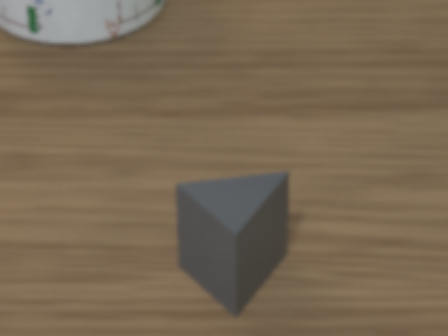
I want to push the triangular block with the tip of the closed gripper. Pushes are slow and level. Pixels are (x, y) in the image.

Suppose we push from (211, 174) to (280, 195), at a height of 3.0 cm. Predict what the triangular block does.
It slides, and turns clockwise by about 30° (seen from above).
